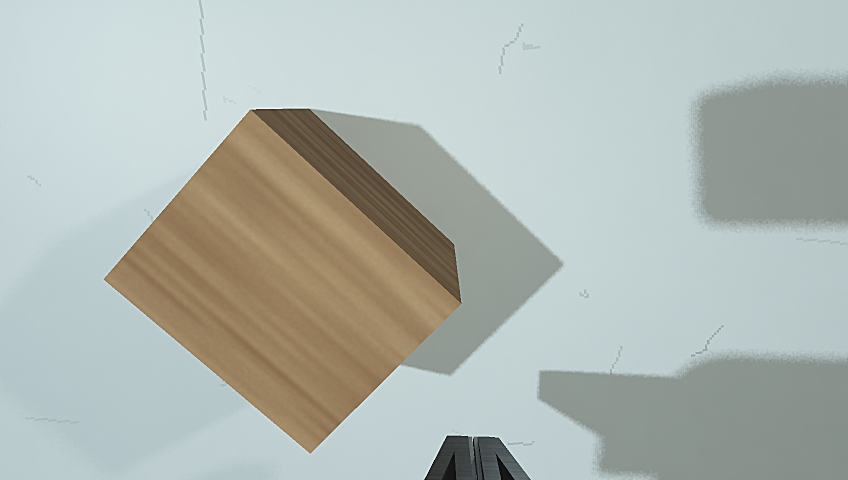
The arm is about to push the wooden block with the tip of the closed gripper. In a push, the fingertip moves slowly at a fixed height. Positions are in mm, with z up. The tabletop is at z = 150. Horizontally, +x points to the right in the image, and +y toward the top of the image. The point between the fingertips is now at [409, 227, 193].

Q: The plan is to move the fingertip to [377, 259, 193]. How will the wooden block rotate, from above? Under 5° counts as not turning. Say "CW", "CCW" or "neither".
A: neither

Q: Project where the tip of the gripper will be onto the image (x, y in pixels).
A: [302, 293]
